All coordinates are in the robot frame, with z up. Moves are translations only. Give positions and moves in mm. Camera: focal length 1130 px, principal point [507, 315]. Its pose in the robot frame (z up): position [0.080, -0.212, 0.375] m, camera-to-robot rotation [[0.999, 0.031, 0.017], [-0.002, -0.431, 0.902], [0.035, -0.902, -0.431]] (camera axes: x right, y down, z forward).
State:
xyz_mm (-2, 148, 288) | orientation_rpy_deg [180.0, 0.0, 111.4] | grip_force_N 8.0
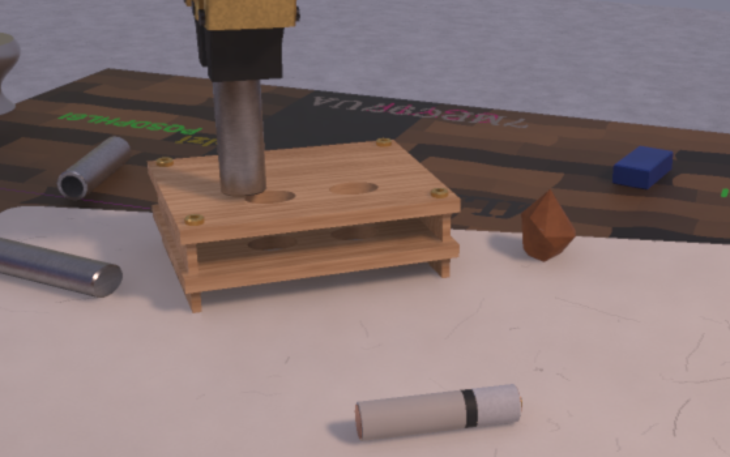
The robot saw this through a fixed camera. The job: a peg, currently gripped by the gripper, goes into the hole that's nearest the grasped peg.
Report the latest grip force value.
8.0 N
